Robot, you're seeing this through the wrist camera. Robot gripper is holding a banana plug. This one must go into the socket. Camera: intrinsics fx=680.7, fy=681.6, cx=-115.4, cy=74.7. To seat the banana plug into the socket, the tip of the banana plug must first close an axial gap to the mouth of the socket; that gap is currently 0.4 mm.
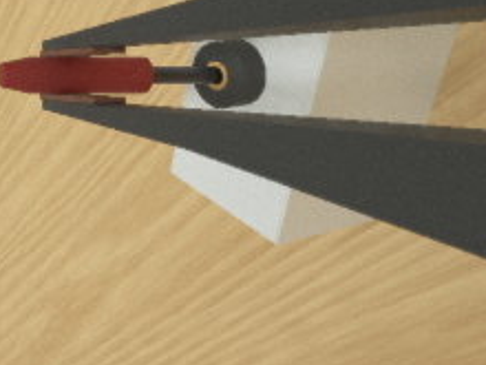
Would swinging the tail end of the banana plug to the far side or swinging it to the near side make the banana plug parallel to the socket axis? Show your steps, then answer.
If it were straight, the banana plug would be seen about 47° from end-on
It's seen about 54° from end-on
Its tail end leans 54 - 47 = 7° to the far side, so its tip points to the near side
Answer: near side

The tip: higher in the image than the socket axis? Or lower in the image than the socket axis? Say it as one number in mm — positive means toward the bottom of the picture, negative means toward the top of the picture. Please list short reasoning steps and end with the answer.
Tip at (214, 75), socket at (215, 75)
Gap along the axis ≈ 0.4 mm
Pushed straight in, it lands at (215, 75)
Its miss has a component of 0.7 px toward the top of the picture
Scale that way ≈ 4.29 px/mm
Offset = 0.7 / 4.29 = 0.2 mm
Answer: -0.2

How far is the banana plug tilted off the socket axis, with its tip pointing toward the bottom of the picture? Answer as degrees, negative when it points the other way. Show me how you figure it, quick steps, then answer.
Tip at (214, 75)
50 mm back along its center line: (10, 75)
If it were straight, that would be at (25, 104)
The difference has a component of 31.7 px toward the top of the picture
At about 4.63 px/mm, that's 31.7 / 4.63 = 6.8 mm
Its tail end leans asin(6.8 / 50) = 8° that way, so its tip points toward the bottom of the picture
Answer: 8
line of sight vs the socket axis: 47°
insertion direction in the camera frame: [0.95, -0.12, 0.30]
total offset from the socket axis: 0.2 mm
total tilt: 10°
